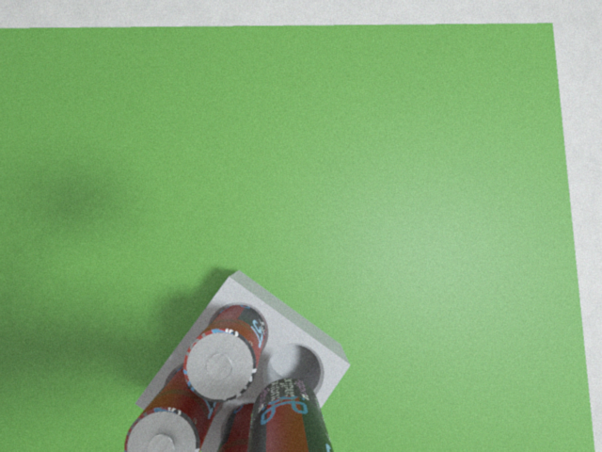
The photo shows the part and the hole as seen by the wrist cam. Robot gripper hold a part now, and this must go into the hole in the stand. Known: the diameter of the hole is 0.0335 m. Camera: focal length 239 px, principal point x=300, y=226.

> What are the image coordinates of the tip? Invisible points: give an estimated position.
x=286, y=413

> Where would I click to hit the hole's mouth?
x=293, y=374

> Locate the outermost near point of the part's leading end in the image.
x=286, y=377

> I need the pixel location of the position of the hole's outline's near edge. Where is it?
x=293, y=346

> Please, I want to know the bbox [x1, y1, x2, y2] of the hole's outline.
[266, 346, 321, 402]

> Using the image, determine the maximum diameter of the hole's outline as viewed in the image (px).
57 px

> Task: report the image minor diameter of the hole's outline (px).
54 px

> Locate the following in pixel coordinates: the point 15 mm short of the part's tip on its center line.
x=288, y=437

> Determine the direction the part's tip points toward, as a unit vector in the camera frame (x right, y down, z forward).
[-0.12, 0.10, 0.99]

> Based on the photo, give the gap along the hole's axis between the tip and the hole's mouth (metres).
0.030 m

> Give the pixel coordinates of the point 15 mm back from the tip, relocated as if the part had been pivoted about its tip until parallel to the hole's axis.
x=285, y=439

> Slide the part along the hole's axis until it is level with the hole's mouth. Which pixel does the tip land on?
x=287, y=377

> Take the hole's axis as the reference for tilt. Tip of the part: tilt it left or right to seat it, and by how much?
Right by 4.4°

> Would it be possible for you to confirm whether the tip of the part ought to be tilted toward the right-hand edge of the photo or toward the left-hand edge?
It ought to be tilted toward the right-hand edge.

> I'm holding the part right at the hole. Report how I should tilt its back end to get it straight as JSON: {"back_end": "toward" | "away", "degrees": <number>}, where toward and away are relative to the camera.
{"back_end": "away", "degrees": 3.3}

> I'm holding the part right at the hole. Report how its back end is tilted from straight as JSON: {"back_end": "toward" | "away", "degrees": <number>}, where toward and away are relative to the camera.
{"back_end": "toward", "degrees": 3.3}

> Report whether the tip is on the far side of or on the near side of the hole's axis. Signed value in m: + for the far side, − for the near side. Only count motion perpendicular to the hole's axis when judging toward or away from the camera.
0.002

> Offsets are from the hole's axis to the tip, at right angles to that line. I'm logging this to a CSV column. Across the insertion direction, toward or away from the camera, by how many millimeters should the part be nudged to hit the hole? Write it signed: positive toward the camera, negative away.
2
